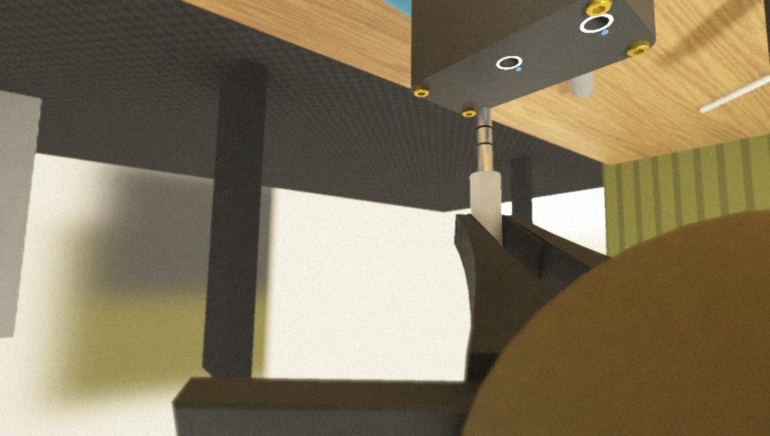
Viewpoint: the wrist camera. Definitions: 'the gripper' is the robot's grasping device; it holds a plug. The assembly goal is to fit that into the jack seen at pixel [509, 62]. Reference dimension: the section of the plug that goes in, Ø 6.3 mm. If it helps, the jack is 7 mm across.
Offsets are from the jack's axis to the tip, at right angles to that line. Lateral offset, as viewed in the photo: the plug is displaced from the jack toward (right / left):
Left

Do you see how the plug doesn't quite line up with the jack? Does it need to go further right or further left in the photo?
It needs to go further right.

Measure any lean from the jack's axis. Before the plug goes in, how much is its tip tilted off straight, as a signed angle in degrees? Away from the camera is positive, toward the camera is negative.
+4°

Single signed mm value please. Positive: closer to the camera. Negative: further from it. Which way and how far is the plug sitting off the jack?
-22.9
